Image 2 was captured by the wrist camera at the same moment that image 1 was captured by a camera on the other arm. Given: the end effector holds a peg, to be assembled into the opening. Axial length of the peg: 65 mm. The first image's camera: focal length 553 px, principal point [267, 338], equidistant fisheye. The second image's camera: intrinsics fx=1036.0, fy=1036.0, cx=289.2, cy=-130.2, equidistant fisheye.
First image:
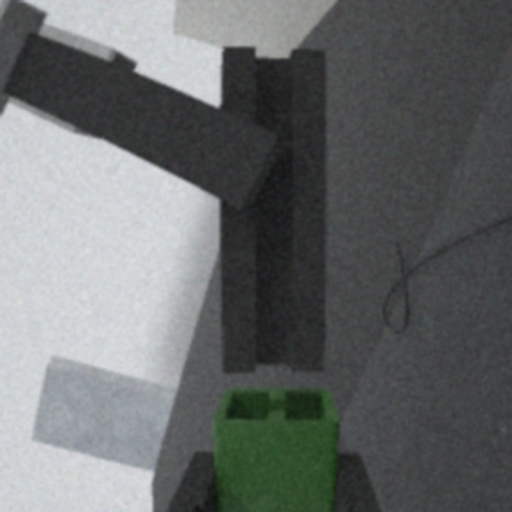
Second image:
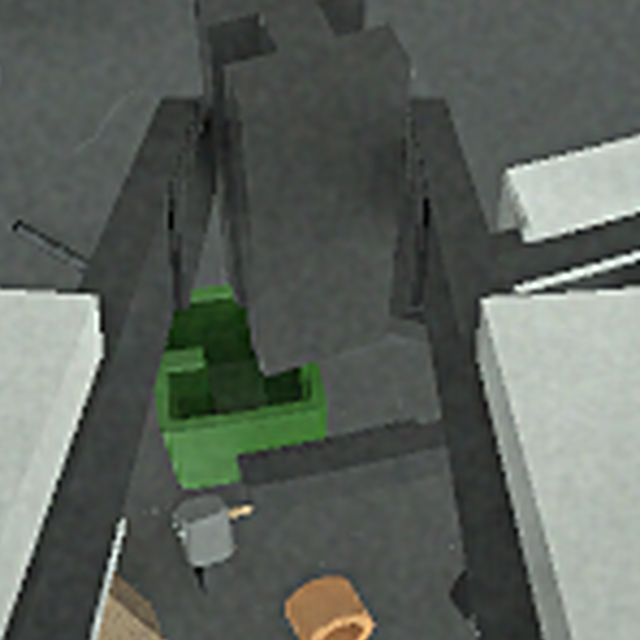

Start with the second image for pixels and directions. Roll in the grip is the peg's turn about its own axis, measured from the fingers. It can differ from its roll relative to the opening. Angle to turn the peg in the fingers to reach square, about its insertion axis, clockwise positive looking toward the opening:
+20°
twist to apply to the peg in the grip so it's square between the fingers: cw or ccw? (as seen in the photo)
cw
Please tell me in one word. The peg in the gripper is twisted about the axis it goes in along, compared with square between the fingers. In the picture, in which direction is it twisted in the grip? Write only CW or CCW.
CCW
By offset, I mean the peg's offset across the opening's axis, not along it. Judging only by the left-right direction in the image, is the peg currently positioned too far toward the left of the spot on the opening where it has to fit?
No
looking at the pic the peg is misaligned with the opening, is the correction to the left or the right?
to the left
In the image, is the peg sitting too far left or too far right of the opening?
Right
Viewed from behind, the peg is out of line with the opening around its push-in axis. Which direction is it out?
Counterclockwise
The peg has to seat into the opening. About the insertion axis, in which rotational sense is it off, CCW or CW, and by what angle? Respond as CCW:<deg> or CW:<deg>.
CCW:8
